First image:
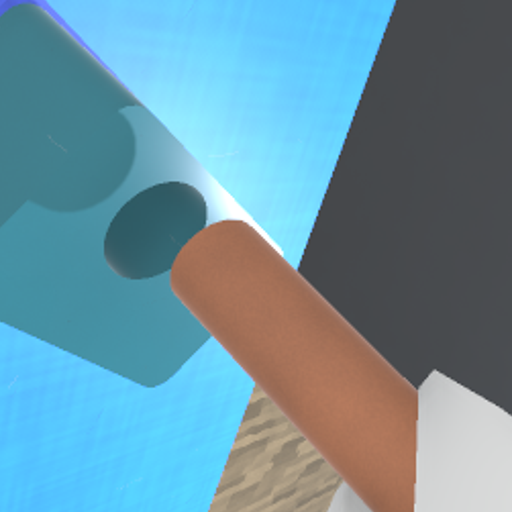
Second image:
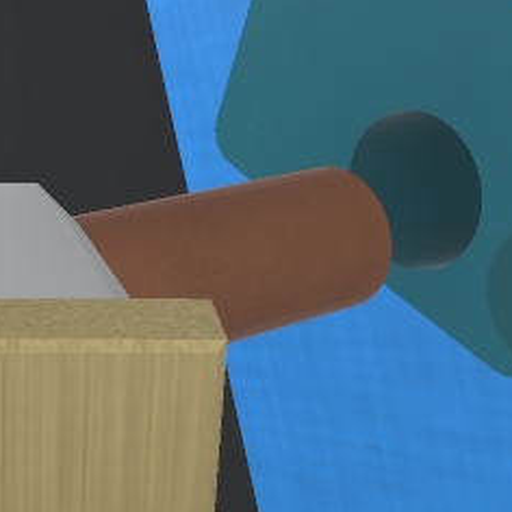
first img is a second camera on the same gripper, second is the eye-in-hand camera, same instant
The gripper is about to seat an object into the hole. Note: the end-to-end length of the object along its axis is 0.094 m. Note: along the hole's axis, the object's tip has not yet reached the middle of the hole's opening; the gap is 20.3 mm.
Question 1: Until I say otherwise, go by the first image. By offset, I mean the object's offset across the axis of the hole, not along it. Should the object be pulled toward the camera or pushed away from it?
pushed
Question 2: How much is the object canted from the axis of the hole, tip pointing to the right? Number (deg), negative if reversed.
1
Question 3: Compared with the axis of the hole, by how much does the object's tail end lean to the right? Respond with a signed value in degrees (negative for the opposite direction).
-1
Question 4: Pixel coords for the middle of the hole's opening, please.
(157, 232)
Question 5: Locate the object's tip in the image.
(214, 261)
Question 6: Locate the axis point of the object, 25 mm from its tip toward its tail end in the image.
(274, 324)
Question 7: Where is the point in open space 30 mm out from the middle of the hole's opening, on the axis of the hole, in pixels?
(224, 302)
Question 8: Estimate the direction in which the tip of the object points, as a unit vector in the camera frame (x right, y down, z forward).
[-0.67, -0.67, 0.33]
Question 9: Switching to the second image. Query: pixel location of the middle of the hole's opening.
(411, 190)
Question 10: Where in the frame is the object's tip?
(334, 237)
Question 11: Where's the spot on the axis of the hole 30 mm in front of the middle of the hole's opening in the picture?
(300, 217)
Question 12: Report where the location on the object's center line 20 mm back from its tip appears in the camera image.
(254, 256)
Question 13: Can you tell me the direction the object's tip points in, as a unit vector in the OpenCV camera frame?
[0.83, -0.17, 0.53]
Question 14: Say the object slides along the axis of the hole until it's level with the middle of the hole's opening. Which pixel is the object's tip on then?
(407, 218)
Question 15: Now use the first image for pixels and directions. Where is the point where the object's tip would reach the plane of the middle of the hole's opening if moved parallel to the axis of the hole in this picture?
(169, 215)
